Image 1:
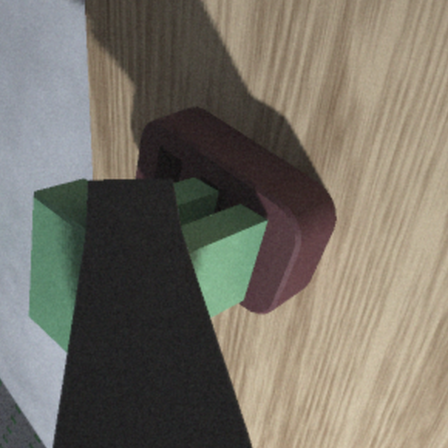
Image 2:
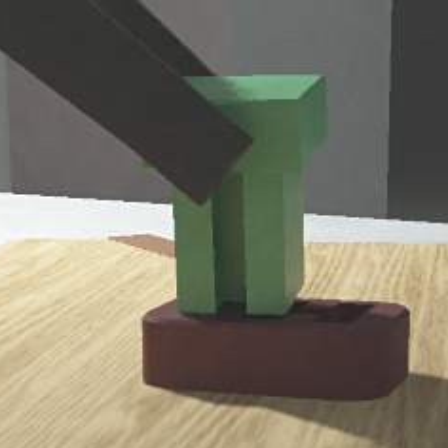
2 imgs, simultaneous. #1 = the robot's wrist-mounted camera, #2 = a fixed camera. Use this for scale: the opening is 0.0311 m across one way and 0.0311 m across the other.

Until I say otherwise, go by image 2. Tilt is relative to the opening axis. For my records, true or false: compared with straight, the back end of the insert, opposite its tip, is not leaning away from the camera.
True
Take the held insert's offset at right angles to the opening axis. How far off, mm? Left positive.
19.1 mm
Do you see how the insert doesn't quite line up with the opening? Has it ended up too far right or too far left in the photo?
It's ended up too far left.
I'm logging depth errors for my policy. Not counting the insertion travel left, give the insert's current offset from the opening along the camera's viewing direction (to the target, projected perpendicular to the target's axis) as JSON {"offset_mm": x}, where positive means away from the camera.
{"offset_mm": 5.1}
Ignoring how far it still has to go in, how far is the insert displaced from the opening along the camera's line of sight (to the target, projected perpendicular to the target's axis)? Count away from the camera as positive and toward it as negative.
+5.1 mm
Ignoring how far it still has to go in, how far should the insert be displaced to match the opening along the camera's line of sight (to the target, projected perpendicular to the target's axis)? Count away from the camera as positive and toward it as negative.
-5.1 mm
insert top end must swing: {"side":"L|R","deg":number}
{"side":"R","deg":2}
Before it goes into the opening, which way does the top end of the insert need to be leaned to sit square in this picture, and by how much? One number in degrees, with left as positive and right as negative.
-2°
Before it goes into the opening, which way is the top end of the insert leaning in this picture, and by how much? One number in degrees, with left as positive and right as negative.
2°
